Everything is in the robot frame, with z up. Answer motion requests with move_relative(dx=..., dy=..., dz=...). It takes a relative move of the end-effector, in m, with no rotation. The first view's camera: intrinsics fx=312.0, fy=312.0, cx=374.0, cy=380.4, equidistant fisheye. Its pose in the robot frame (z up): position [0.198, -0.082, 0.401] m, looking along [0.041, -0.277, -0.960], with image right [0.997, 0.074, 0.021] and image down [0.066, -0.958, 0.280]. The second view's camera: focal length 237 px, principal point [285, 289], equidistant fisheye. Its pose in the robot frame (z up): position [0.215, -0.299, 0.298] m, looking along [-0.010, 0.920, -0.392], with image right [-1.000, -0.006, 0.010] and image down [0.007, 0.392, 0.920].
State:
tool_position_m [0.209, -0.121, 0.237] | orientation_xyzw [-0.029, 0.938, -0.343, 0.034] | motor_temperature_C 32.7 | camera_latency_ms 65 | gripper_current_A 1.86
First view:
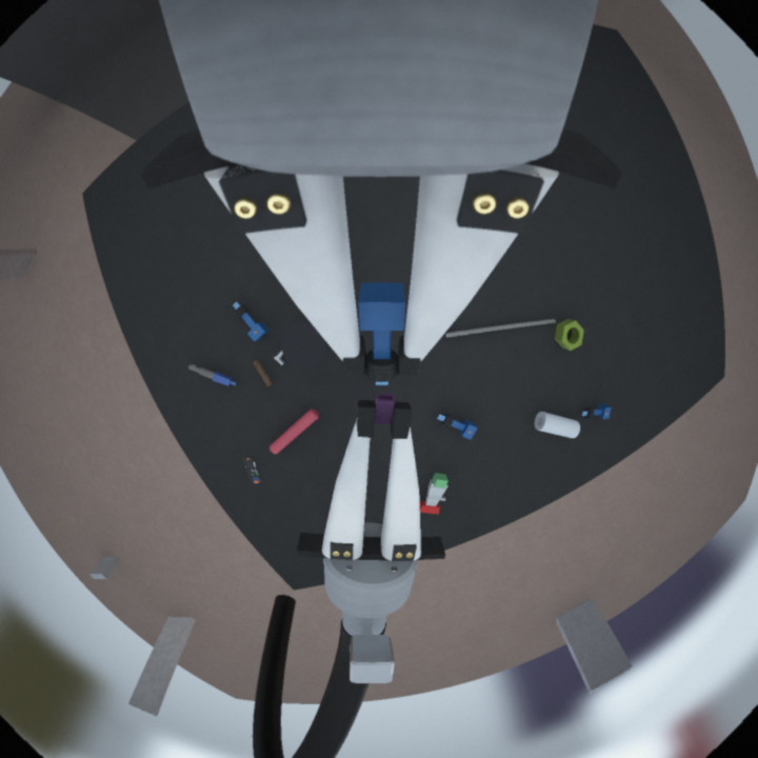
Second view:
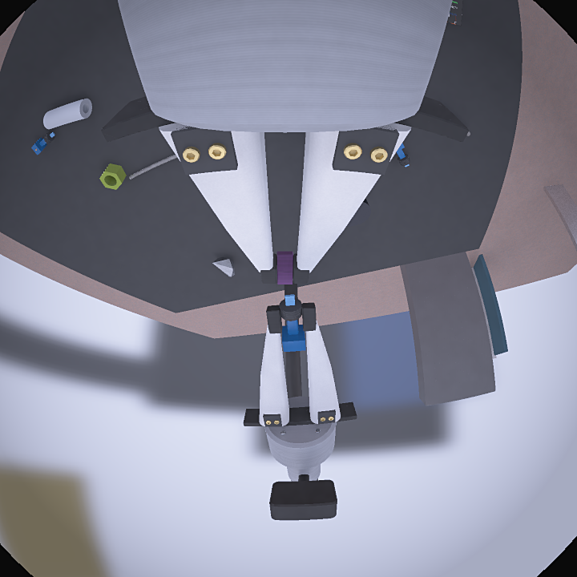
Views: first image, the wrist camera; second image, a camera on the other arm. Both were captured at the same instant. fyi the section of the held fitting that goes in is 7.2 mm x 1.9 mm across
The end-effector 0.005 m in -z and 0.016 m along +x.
move_relative(dx=0.016, dy=0.000, dz=-0.005)
